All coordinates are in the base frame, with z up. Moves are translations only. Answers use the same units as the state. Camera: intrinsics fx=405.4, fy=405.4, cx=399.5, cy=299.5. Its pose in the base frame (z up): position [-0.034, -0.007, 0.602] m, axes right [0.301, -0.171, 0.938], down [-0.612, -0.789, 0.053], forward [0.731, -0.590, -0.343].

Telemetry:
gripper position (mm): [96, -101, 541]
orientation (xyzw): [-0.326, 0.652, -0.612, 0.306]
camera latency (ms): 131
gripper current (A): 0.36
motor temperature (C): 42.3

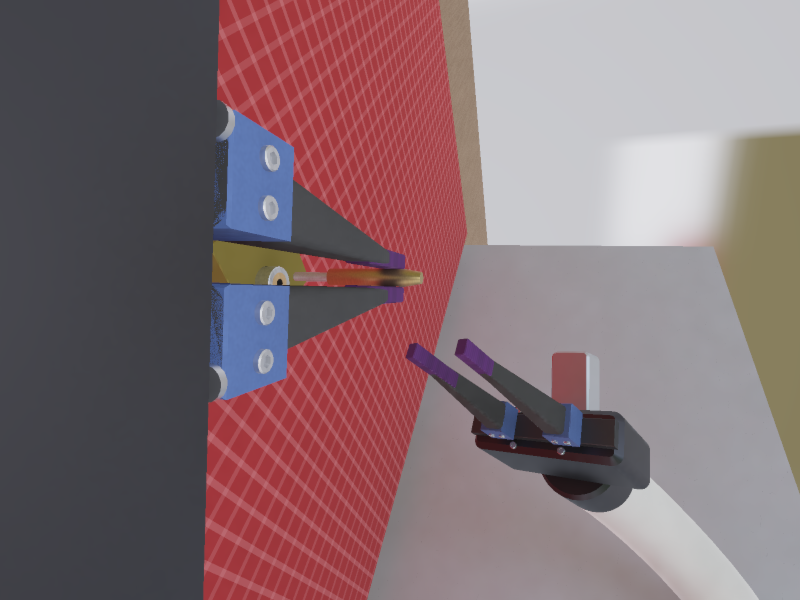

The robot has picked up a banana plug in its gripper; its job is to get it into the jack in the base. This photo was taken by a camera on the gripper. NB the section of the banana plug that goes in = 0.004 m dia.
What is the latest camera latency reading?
131 ms
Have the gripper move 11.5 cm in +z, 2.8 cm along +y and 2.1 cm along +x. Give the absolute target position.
[117, -73, 656]
